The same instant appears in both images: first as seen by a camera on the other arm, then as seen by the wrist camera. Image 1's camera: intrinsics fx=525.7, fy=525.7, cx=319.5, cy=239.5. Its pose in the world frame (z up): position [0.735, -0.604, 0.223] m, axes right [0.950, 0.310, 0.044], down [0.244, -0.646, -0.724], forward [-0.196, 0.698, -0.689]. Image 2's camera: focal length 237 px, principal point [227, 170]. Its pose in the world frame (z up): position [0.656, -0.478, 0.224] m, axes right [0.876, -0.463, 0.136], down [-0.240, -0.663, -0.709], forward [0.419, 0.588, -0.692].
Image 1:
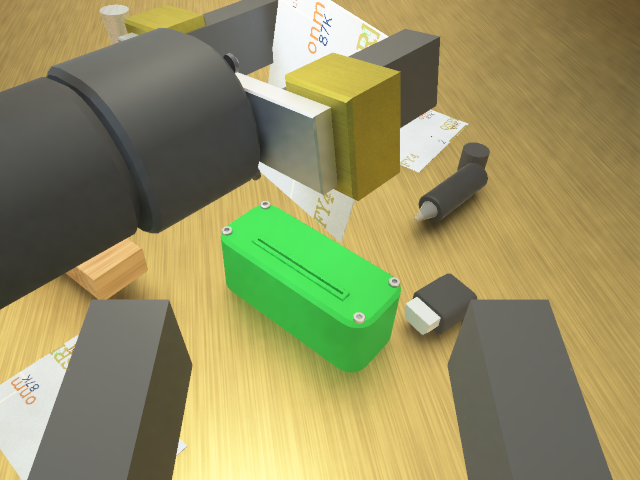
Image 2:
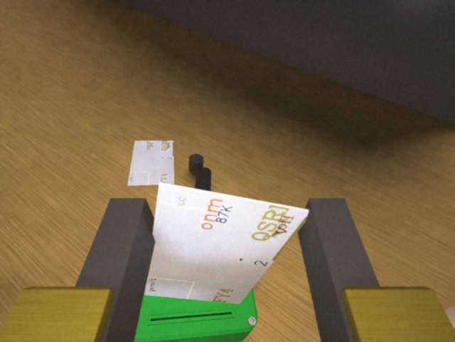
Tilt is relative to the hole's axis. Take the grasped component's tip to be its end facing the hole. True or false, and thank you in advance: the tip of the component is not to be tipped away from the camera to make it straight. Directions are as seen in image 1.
True

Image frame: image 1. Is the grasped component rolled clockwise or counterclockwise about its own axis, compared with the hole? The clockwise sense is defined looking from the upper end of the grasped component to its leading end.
Clockwise

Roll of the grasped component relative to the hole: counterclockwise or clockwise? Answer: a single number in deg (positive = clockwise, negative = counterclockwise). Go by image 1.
+6.1
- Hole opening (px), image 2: [192, 316]
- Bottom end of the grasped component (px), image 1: [297, 203]
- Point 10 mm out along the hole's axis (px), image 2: [192, 311]
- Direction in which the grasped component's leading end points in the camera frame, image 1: [-0.19, 0.67, 0.72]
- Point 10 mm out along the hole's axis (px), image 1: [298, 250]
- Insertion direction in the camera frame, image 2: [-0.14, 0.71, 0.69]
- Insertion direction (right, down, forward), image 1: [-0.04, 0.72, 0.69]
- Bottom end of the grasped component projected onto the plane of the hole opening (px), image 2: [191, 318]
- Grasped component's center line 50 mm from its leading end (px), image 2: [215, 253]
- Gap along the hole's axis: 38.8 mm
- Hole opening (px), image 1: [298, 264]

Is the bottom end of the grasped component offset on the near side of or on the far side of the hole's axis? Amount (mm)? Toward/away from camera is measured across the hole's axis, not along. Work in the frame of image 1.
Near side, 0.6 mm
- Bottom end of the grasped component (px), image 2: [194, 298]
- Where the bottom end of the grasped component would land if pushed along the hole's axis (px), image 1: [296, 265]
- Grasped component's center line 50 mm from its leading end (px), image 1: [318, 104]
